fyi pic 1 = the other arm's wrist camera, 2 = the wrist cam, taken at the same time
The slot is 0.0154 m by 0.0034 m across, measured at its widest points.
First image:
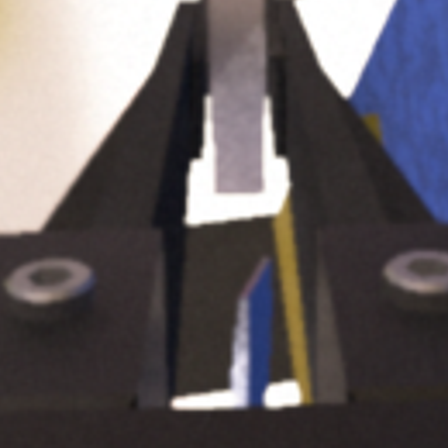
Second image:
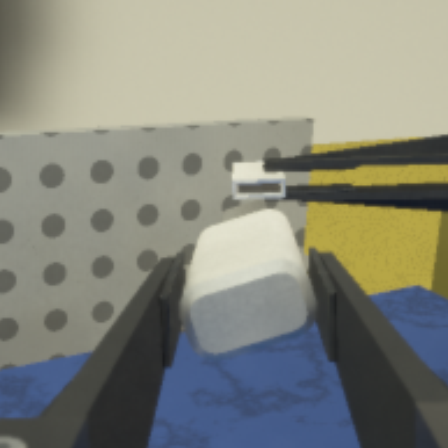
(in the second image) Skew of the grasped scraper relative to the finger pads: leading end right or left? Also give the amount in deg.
0 deg

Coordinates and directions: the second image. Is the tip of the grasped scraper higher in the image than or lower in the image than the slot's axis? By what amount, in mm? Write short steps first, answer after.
Leading end at (245, 205), slot at (259, 188)
Gap along the axis ≈ 18.5 mm
Pushed straight in, it lands at (244, 195)
Its miss has a component of 6.5 px down in the image
Scale that way ≈ 2.73 px/mm
Offset = 6.5 / 2.73 = 2.4 mm
So: lower, 2.4 mm

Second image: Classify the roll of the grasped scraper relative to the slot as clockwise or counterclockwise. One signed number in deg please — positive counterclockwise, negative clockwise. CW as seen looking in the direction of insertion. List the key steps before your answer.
Across its leading end, its midline runs from (225, 211) to (264, 199)
Matched to the slot, that would run from (224, 206) to (265, 204)
So it's rolled about 16° counterclockwise
So: +16

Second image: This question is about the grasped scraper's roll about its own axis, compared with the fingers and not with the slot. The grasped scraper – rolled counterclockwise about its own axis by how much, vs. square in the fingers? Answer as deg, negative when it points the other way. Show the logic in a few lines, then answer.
Across its leading end, its midline runs from (225, 211) to (264, 199)
Square in the fingers, that would run from (224, 206) to (265, 204)
So it's rolled about 16° counterclockwise
So: +16

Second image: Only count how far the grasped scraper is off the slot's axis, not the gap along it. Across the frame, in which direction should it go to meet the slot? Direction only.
right

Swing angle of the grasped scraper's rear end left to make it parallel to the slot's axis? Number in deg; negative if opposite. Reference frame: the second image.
0

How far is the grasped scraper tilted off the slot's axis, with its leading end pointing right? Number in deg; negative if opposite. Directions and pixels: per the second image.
0

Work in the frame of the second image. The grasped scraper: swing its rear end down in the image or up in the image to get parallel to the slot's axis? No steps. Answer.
down

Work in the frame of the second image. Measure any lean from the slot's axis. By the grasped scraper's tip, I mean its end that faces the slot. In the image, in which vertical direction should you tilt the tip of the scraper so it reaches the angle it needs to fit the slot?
Up
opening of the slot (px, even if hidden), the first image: (238, 169)
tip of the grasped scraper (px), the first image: (255, 276)
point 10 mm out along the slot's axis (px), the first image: (240, 237)
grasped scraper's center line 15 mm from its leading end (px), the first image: (251, 370)
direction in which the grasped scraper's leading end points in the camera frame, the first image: [0.04, -0.98, -0.20]
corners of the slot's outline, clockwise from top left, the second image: (237, 184), (280, 183), (280, 192), (237, 194)
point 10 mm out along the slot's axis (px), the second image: (259, 193)
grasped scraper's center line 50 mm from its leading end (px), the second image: (245, 231)
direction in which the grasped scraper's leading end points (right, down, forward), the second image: [-0.02, -0.19, 0.98]
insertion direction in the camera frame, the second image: [-0.02, -0.24, 0.97]
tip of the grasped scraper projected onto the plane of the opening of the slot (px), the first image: (254, 156)
